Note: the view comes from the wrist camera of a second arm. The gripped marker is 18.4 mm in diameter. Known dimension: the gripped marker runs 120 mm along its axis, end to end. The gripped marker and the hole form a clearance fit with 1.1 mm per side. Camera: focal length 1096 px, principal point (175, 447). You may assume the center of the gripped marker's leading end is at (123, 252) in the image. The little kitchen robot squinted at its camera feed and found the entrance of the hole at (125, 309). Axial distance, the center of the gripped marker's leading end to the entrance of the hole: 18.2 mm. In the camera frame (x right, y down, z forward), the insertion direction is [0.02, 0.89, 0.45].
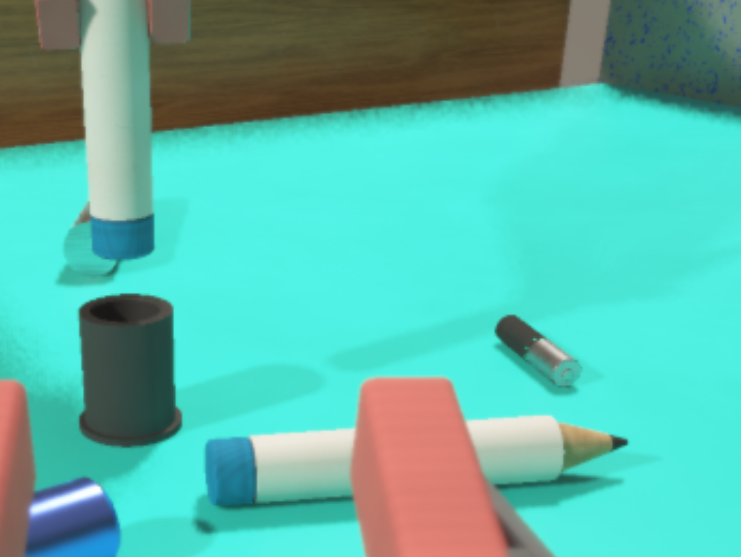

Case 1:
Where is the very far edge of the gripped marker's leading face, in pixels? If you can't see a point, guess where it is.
(123, 244)
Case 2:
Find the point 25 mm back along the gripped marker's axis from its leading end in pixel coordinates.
(119, 166)
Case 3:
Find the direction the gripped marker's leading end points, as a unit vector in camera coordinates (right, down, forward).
[0.02, 0.89, 0.45]
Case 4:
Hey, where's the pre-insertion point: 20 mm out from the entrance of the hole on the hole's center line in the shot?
(122, 244)
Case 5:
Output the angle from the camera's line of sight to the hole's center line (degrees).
70
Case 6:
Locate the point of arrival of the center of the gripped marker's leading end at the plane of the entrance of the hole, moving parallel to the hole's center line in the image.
(126, 310)
